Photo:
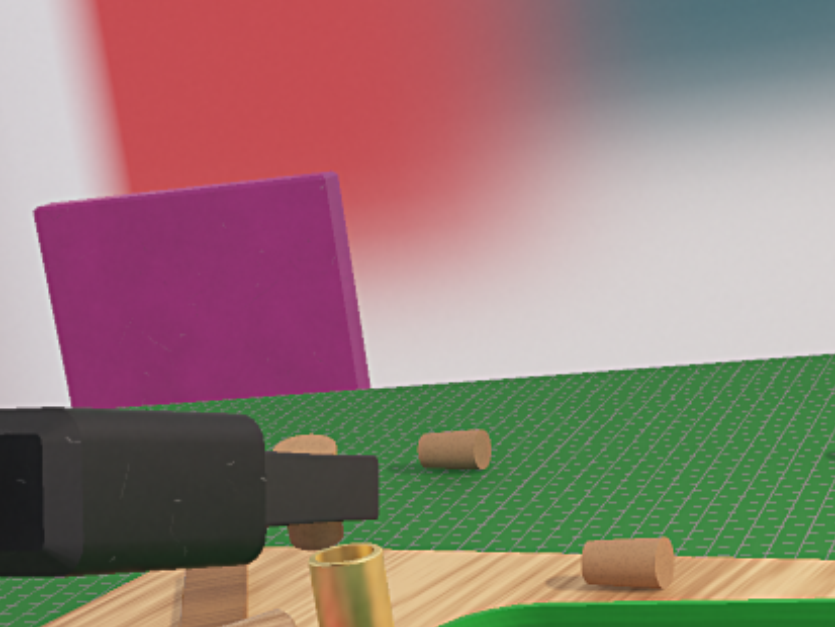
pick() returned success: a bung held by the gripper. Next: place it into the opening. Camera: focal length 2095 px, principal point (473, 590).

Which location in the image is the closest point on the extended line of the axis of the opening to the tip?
(340, 524)
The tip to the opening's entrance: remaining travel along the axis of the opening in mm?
7.3 mm
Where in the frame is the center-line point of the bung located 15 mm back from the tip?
(308, 480)
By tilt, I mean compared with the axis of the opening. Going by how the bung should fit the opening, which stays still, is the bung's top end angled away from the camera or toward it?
The top end is angled 14 degrees toward the camera.
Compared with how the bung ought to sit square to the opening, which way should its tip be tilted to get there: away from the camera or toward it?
Toward it
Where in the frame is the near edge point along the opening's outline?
(346, 561)
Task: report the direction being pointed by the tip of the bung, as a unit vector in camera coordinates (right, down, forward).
[0.09, 0.85, 0.52]
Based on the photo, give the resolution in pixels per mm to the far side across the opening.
1.1
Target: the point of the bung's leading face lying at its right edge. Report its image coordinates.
(343, 533)
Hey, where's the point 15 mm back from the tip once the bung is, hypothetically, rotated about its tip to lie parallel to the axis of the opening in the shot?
(306, 474)
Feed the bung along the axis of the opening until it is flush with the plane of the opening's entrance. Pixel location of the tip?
(321, 567)
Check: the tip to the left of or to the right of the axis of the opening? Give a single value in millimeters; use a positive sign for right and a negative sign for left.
-5.8
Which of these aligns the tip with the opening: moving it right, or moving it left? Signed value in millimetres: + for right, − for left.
5.8
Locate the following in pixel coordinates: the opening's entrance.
(344, 553)
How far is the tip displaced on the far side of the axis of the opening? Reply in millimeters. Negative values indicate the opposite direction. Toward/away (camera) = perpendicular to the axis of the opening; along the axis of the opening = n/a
-8.5
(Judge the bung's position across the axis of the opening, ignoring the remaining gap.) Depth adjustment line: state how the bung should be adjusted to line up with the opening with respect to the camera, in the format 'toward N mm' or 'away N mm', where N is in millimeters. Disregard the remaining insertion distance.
away 8.5 mm
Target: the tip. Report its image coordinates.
(317, 537)
